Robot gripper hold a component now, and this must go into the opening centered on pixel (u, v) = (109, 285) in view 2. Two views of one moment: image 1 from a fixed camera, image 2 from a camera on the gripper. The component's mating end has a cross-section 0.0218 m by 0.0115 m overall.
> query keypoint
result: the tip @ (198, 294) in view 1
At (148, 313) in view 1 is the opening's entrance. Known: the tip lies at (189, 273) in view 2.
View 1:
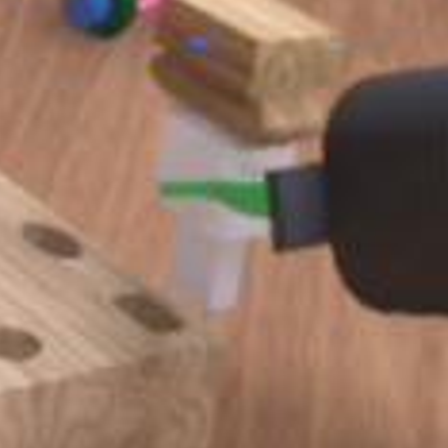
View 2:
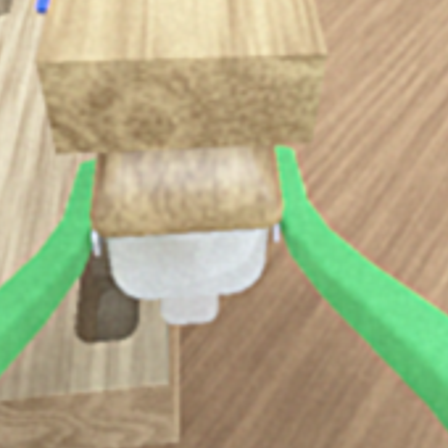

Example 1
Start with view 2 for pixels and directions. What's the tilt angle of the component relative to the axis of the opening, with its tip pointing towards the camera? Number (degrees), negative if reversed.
1
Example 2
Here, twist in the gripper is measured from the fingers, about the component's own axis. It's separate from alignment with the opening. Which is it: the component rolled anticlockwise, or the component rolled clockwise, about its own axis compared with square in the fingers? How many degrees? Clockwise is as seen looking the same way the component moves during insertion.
0°
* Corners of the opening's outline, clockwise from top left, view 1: (105, 298), (141, 291), (191, 328), (154, 336)
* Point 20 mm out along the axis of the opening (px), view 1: (159, 248)
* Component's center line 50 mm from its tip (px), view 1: (230, 129)
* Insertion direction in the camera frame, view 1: [-0.16, 0.93, 0.33]
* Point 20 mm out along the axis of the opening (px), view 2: (96, 236)
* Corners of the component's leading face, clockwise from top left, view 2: (163, 230), (213, 227), (217, 320), (162, 325)
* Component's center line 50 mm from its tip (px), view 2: (186, 118)
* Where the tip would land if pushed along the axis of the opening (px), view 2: (190, 280)
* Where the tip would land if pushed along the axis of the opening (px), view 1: (196, 304)
